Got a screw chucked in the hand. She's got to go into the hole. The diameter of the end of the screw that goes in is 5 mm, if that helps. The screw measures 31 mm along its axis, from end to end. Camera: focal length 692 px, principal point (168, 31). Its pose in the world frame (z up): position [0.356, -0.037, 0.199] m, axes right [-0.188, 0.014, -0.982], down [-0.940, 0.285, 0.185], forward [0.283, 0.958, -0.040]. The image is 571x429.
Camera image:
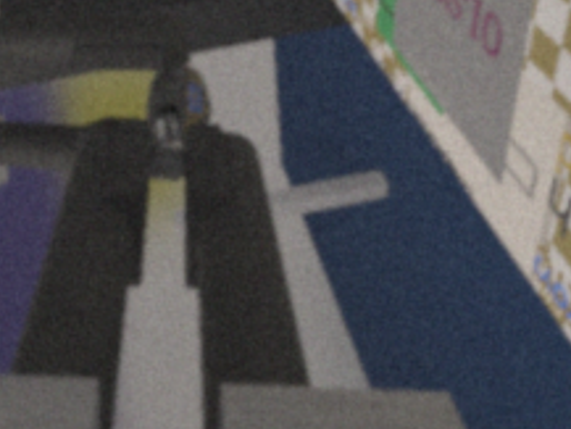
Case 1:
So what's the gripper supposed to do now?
It's lined up and straight, so slide it straight in.
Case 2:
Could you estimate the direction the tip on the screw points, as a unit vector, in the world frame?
[0.39, 0.92, -0.07]
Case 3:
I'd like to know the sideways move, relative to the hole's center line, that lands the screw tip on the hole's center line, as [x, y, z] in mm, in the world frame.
[0.0, 0.0, 0.1]
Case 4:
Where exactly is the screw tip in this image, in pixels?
(169, 123)
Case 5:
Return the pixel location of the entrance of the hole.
(169, 114)
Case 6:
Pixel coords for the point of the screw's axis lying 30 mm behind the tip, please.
(167, 161)
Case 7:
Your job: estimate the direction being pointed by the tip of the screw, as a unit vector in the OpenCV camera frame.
[0.01, -0.12, 0.99]
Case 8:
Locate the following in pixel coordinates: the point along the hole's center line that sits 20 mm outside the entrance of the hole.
(168, 134)
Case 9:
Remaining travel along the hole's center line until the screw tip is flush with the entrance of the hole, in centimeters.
Can't tell exactly when looking along the axis: probably 0.00 to 1.40 cm. A side view would settle it.
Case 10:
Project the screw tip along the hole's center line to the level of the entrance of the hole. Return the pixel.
(169, 114)
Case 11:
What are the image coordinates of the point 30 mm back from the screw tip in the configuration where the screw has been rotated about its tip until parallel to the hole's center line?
(168, 161)
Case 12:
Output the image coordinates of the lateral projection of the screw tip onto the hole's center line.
(169, 124)
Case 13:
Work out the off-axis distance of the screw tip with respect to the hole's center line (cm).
0.01 cm
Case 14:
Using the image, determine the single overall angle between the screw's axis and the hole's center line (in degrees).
0.1°
